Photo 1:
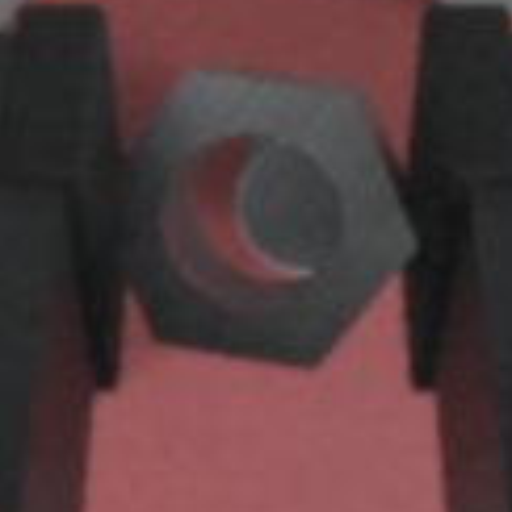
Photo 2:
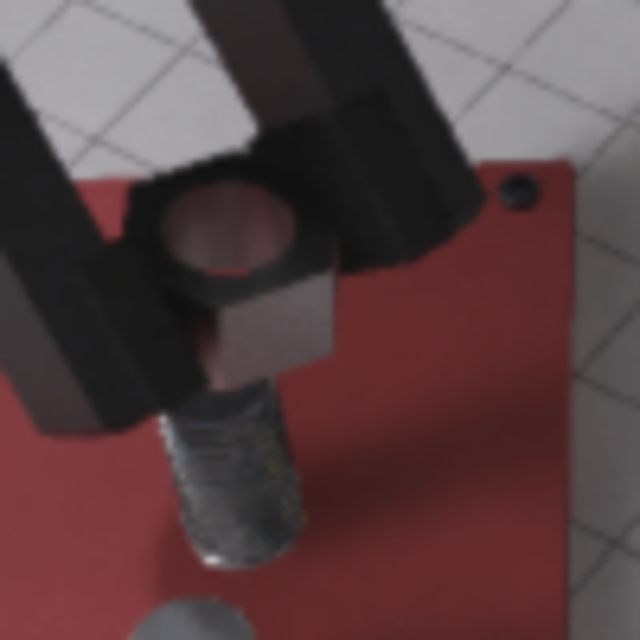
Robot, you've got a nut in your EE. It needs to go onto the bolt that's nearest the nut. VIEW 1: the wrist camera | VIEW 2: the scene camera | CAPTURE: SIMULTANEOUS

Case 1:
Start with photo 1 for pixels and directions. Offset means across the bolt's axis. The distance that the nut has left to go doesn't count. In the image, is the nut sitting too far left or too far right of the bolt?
Left
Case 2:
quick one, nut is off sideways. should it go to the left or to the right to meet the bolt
to the right
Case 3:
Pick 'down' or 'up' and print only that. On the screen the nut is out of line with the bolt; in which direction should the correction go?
down
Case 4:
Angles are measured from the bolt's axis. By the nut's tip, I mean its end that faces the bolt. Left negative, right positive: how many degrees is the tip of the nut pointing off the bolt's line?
8°
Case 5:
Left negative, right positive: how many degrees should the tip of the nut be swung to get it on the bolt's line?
-8°
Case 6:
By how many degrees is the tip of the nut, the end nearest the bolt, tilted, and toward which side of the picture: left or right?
8° to the right
